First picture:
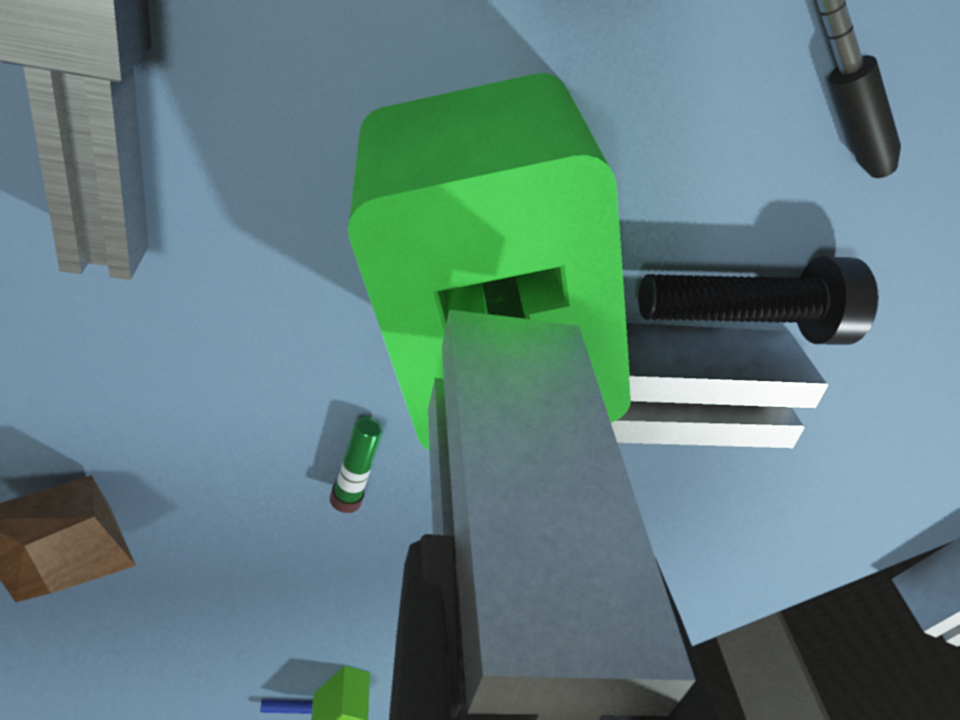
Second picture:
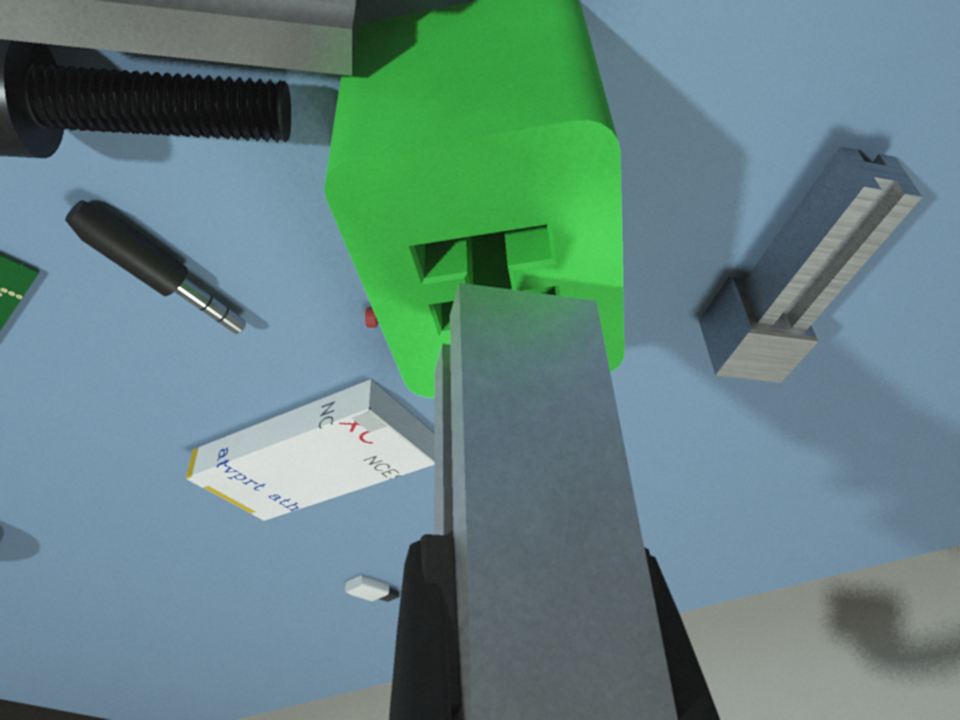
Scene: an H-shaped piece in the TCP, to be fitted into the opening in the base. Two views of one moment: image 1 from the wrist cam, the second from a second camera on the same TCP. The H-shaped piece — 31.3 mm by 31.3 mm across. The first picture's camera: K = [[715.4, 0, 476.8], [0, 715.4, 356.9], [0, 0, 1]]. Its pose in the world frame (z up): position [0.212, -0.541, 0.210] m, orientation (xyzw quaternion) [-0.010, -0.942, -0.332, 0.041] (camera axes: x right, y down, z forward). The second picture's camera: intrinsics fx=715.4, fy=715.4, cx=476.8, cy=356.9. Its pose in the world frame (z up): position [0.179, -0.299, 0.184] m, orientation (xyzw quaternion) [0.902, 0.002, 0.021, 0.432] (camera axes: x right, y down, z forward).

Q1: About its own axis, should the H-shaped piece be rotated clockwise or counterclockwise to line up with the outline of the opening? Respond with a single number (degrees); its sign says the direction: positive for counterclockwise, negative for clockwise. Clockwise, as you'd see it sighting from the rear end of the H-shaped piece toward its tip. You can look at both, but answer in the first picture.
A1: 22

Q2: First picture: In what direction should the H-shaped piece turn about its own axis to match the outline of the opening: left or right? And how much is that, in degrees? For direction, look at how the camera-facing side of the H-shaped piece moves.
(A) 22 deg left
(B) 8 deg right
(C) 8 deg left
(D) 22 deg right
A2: A

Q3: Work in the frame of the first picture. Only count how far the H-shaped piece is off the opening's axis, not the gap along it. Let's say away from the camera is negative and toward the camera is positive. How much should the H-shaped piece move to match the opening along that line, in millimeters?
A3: -1 mm

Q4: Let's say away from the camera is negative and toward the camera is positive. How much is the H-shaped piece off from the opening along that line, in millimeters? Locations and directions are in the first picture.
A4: +1 mm

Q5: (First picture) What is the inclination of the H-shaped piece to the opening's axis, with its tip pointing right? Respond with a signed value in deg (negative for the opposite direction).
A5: 0

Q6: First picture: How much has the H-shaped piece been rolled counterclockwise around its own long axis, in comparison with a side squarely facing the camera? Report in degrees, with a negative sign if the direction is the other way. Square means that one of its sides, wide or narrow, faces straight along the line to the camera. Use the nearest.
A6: -20
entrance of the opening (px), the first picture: (508, 330)
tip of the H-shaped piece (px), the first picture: (500, 369)
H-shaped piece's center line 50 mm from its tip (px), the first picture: (528, 535)
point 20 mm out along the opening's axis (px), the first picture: (518, 379)
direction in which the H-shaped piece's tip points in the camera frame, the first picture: [-0.08, -0.63, 0.78]
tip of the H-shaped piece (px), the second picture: (511, 337)
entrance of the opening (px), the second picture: (490, 284)
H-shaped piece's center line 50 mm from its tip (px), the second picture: (528, 535)
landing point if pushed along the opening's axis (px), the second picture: (506, 286)
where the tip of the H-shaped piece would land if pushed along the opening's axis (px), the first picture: (493, 328)
